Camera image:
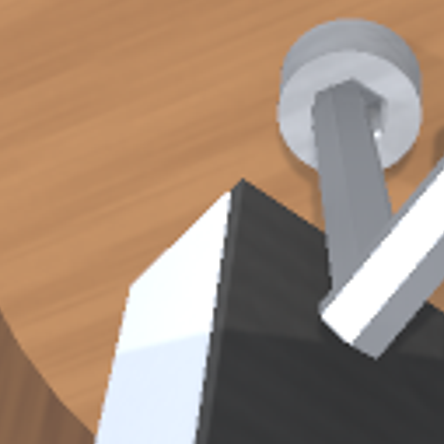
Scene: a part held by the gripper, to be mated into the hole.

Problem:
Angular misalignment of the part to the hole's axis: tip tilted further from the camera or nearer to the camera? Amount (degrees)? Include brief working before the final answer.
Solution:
Tip at (340, 111)
30 mm back along its center line: (362, 236)
If it were straight, that would be at (326, 387)
The difference has a component of 138.0 px nearer to the camera
At about 16.23 px/mm, that's 138.0 / 16.23 = 8.5 mm
Its back end leans asin(8.5 / 30) = 16° that way, so its tip points further from the camera
=> further, 16°
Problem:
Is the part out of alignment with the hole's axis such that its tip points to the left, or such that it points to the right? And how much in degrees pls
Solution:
left, 3°
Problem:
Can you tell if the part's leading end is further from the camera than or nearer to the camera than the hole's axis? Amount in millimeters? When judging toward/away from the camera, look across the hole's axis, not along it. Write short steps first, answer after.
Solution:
Tip at (340, 111), hole at (349, 114)
Gap along the axis ≈ 1.6 mm
Pushed straight in, it lands at (341, 99)
Its miss has a component of 15.5 px nearer to the camera
Scale that way ≈ 13.61 px/mm
Offset = 15.5 / 13.61 = 1.1 mm
=> nearer, 1.1 mm
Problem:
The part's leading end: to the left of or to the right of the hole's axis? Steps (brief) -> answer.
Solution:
Tip at (340, 111), hole at (349, 114)
Gap along the axis ≈ 1.6 mm
Pushed straight in, it lands at (341, 99)
Its miss has a component of 9.4 px to the left
Scale that way ≈ 15.52 px/mm
Offset = 9.4 / 15.52 = 0.6 mm
=> left
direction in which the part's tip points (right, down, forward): [-0.09, -0.19, 0.98]
